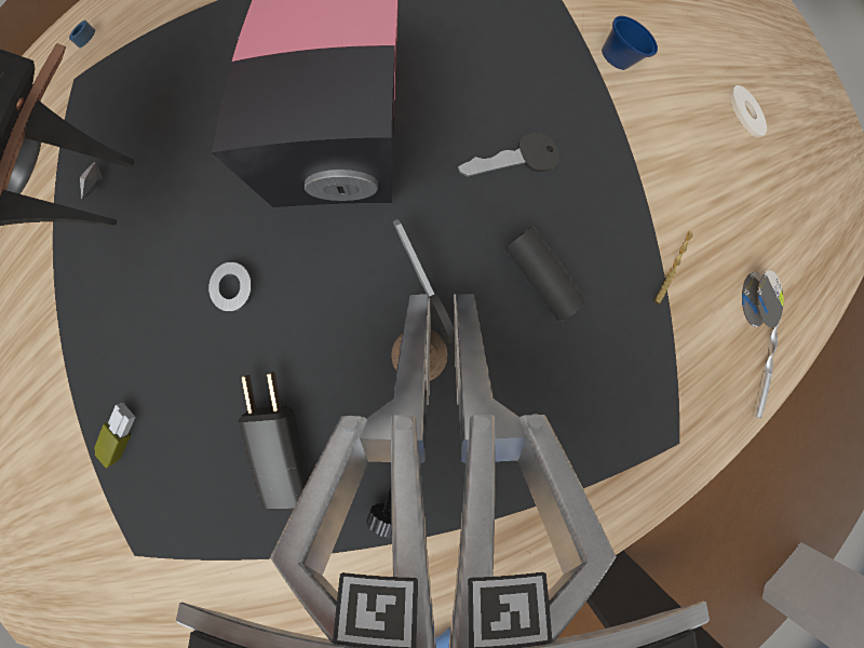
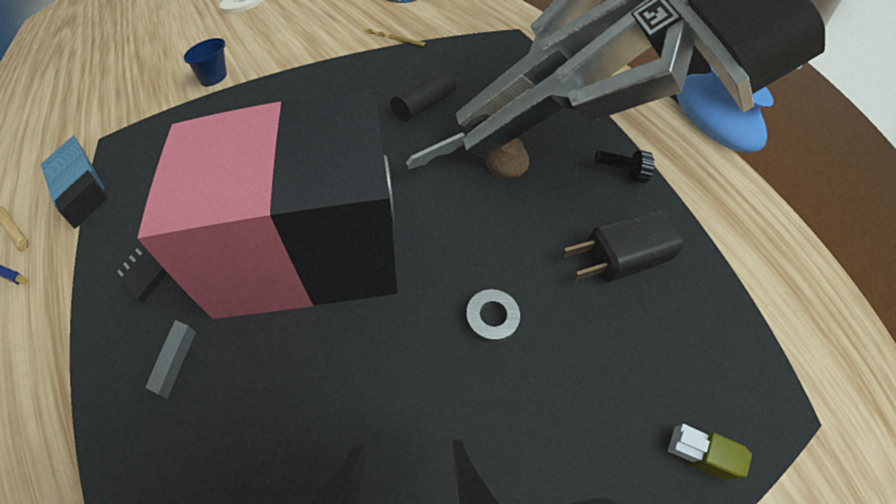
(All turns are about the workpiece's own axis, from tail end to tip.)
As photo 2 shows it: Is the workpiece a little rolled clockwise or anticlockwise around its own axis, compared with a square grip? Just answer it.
anticlockwise
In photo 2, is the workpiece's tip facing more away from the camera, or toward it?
toward
